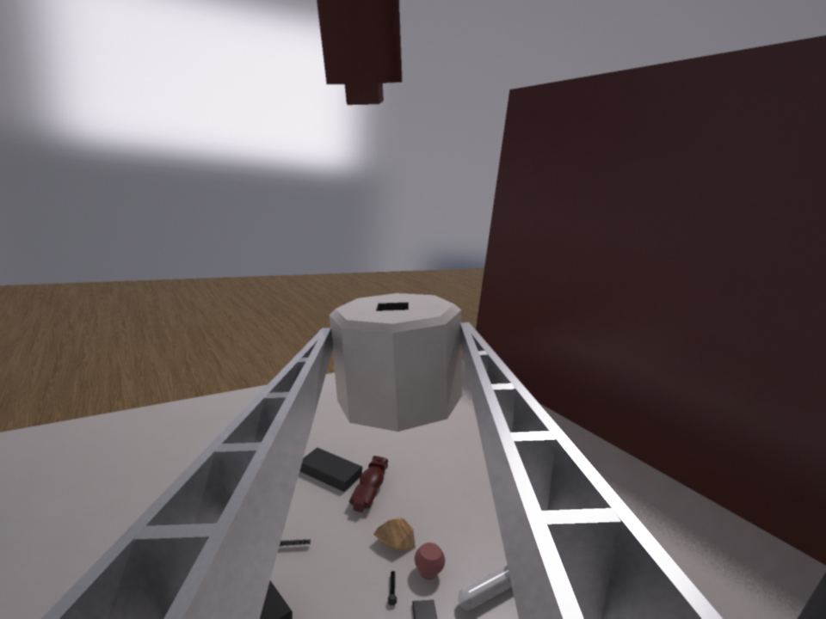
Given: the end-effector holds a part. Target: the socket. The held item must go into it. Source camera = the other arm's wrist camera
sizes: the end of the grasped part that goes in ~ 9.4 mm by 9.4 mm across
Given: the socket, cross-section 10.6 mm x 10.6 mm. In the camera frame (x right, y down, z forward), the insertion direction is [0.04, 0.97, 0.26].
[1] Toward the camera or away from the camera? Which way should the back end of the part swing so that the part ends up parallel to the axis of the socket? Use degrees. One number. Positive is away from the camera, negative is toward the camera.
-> 15
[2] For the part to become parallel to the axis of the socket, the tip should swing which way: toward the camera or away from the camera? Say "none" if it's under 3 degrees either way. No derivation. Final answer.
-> toward
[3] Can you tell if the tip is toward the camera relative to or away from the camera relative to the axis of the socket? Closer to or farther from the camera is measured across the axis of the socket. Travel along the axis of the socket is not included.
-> toward
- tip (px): (365, 103)
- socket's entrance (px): (392, 306)
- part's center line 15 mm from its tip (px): (361, 42)
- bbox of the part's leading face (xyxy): [347, 101, 382, 105]
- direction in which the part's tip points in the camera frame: [0.03, 0.86, 0.50]
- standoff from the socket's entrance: 64.7 mm
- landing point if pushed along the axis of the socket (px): (378, 316)
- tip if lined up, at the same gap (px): (382, 111)
